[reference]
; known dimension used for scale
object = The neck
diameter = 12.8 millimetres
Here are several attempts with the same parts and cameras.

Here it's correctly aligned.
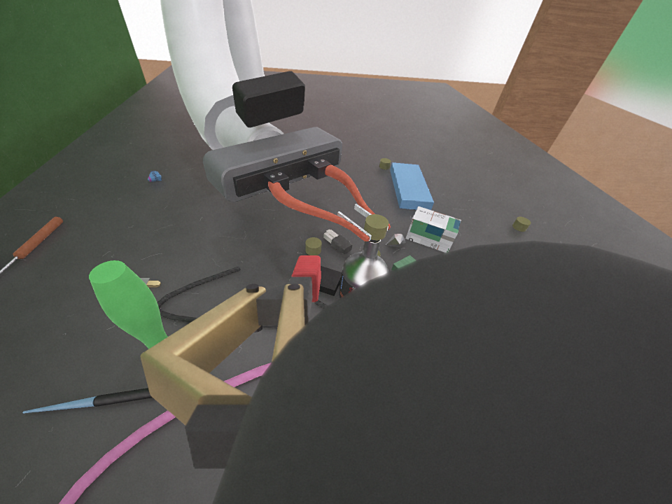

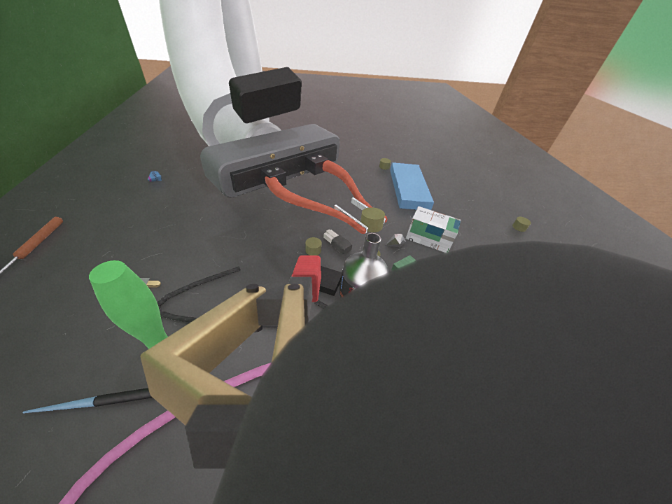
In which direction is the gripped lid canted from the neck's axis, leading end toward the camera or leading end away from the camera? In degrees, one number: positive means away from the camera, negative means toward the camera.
-5
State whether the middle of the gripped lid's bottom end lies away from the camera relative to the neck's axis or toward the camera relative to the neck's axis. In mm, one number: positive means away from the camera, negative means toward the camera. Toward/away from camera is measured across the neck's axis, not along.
2
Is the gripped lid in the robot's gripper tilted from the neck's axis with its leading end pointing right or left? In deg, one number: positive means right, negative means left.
3
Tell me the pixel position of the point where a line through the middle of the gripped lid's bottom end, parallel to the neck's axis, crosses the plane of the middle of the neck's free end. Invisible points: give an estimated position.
(369, 234)

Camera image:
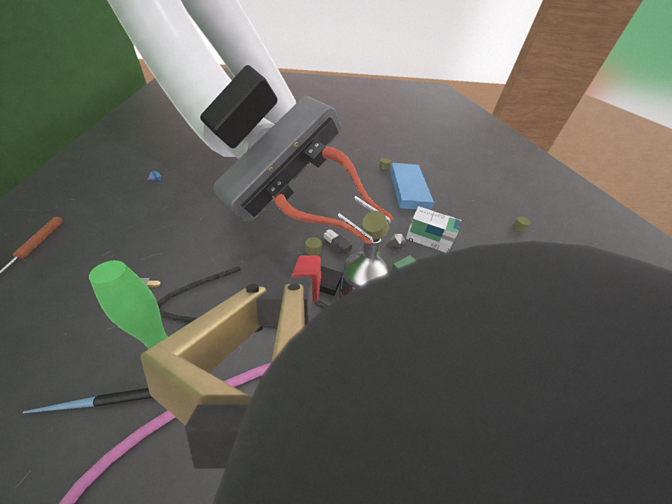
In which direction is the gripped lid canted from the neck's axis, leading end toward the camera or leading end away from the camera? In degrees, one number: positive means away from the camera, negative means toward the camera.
26
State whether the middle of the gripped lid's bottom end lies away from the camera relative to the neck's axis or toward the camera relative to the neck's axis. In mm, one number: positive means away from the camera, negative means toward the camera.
-4
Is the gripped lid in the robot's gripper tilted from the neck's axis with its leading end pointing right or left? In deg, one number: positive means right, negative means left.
18
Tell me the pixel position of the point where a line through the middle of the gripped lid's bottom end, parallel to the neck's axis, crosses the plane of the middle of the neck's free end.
(374, 241)

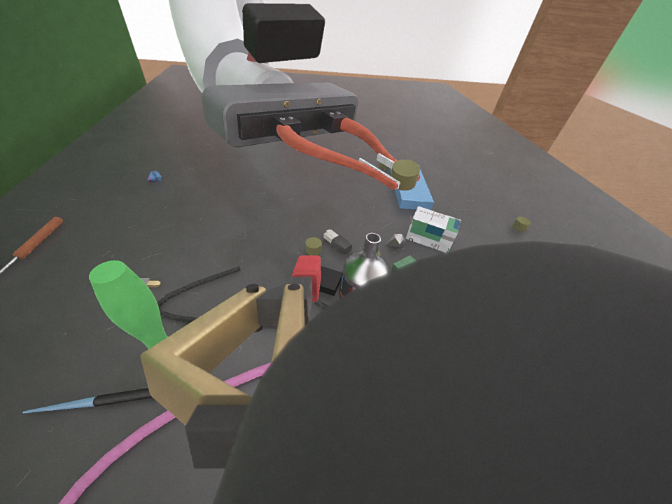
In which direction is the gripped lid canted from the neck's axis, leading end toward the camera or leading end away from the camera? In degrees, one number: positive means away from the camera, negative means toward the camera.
11
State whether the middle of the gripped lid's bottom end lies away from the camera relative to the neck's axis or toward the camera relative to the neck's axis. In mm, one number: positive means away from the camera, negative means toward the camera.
4
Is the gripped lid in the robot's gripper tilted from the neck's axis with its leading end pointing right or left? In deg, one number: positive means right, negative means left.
2
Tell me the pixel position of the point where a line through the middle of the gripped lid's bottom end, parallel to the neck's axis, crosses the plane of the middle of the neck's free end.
(387, 238)

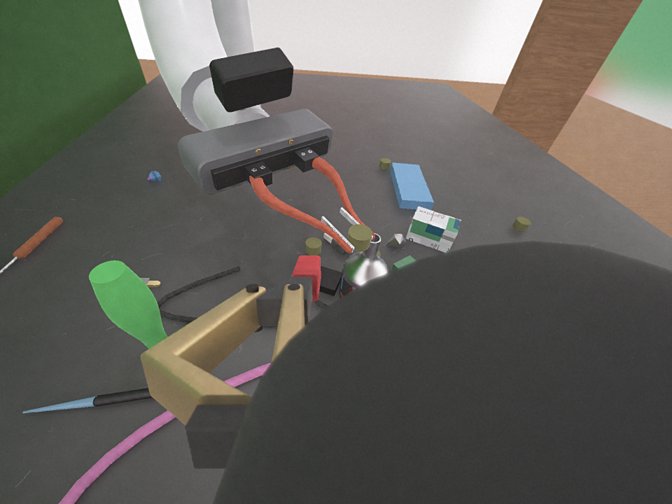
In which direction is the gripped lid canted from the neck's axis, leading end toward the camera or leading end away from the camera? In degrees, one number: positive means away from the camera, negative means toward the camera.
3
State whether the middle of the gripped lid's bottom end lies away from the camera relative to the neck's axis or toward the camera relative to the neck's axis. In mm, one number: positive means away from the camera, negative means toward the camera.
-13
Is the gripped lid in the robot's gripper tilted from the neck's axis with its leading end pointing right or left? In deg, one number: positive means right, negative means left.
-1
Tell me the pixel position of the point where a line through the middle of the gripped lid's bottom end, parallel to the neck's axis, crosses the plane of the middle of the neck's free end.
(357, 245)

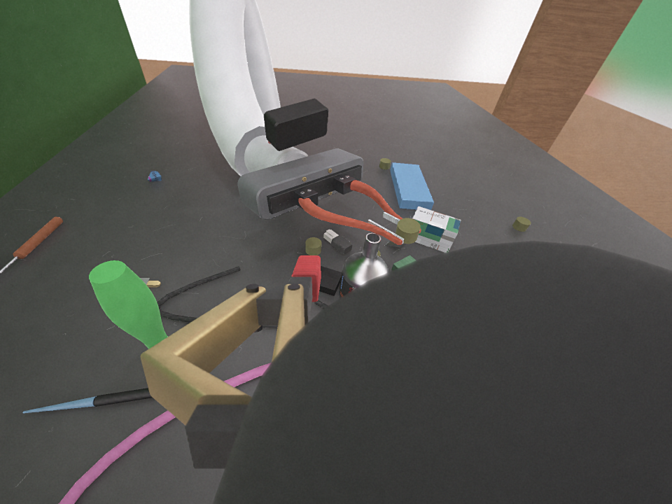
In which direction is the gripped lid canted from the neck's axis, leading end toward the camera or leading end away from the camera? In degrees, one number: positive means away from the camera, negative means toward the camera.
5
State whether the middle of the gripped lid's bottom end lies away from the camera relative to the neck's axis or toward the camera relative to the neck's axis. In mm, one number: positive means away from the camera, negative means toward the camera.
12
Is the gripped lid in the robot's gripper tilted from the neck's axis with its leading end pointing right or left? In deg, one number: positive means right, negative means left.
4
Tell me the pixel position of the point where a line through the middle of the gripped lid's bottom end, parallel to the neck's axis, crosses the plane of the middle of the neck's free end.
(405, 237)

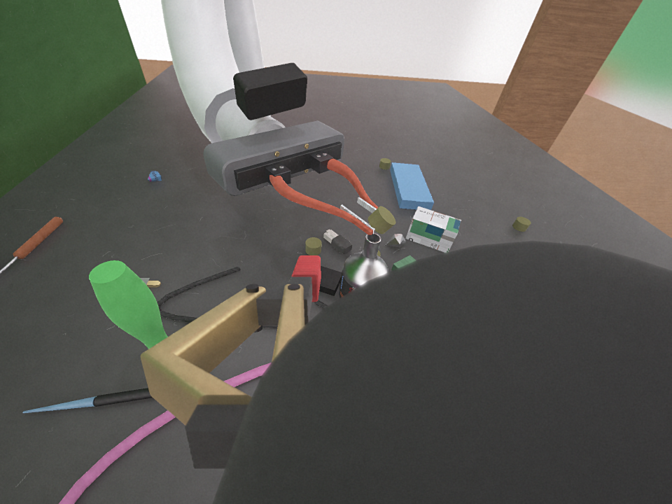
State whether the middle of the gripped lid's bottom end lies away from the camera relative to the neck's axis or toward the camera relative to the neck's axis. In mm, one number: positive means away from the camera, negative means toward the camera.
0
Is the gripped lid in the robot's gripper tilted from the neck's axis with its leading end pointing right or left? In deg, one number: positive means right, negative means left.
-32
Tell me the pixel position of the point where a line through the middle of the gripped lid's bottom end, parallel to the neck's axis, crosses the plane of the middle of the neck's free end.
(373, 237)

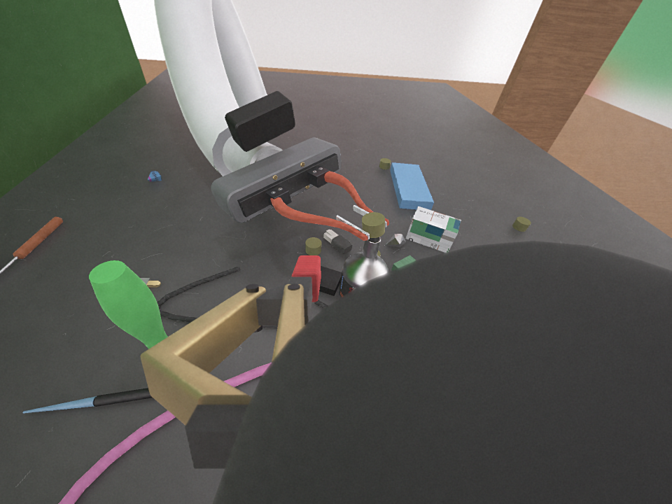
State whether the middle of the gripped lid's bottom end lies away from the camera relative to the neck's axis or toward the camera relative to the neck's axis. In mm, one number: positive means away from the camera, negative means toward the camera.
1
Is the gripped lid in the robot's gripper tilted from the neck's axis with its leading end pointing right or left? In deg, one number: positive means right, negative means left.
11
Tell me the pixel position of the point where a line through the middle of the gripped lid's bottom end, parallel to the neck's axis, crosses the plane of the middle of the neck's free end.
(372, 236)
